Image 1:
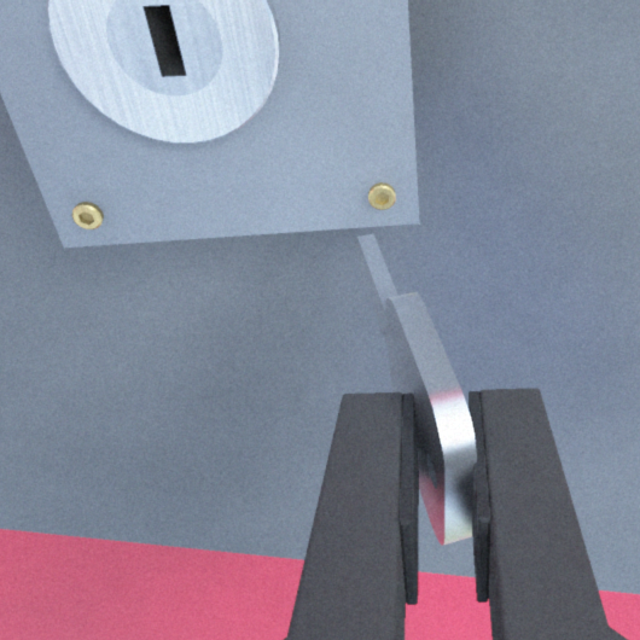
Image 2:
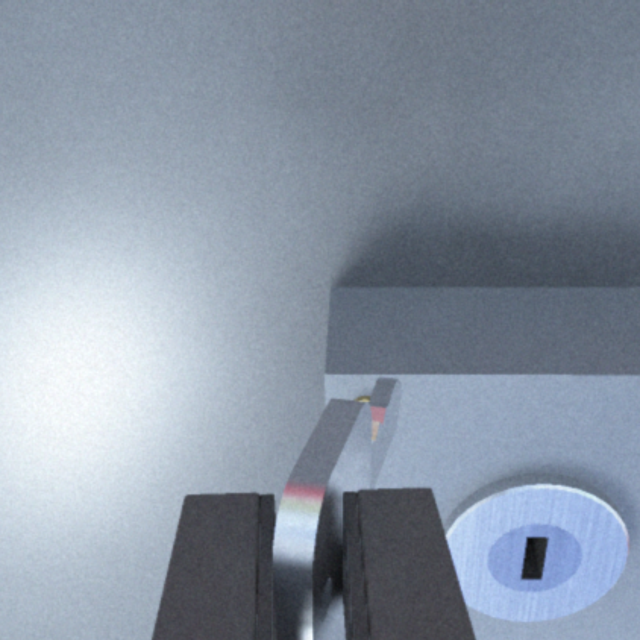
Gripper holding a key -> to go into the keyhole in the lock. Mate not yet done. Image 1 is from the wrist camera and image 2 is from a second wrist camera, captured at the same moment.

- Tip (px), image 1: [362, 244]
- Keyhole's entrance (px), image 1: [165, 41]
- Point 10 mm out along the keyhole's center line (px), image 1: [147, 69]
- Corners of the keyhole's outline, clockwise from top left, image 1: [142, 5], [169, 4], [187, 75], [161, 77]
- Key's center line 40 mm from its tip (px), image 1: [440, 451]
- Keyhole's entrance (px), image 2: [534, 558]
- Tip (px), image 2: [392, 390]
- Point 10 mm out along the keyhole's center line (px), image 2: [545, 608]
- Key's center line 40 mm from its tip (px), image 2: [314, 580]
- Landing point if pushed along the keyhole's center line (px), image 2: [391, 384]
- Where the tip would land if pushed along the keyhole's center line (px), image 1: [362, 239]
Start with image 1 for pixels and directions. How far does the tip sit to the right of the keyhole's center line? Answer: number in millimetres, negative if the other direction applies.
+31.1
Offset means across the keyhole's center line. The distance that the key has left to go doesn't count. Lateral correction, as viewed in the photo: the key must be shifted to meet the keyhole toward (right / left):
Left
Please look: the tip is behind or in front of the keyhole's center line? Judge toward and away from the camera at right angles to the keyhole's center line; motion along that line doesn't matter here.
Behind
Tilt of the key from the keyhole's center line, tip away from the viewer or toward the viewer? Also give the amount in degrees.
Toward, 2°
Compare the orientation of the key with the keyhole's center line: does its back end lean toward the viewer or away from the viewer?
Away
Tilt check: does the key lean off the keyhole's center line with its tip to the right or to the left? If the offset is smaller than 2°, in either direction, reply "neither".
Left
